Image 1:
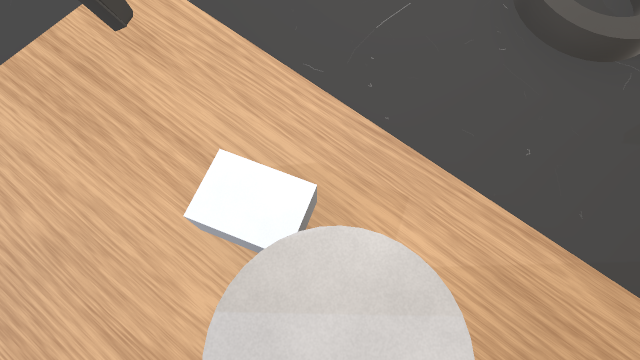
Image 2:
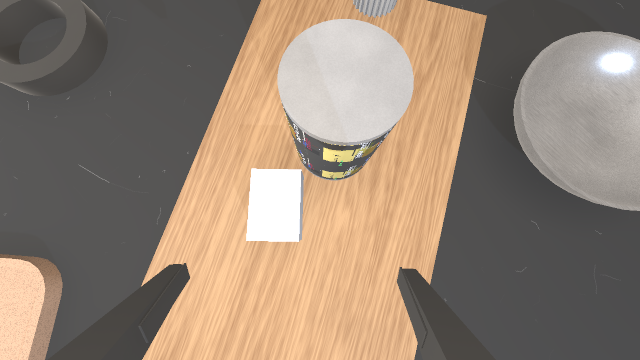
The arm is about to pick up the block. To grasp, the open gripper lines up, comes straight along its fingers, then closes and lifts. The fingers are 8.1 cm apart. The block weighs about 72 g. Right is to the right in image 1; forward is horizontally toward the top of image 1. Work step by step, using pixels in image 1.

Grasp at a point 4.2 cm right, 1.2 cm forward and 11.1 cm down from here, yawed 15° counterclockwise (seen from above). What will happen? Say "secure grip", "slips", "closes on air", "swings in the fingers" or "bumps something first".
Open fingertips: (243, 283) and (267, 146)
Their height above the table: 1.8 cm
Way in: clear.
The fingers overlap it by 1.9 cm from their tips.
Width at the pads: 4.7 cm
Once gripped, the pads press on it about 15° from head-on.
Weight: about 72 g
Center of mass: (255, 208)
The pads can hold that.
Answer: secure grip
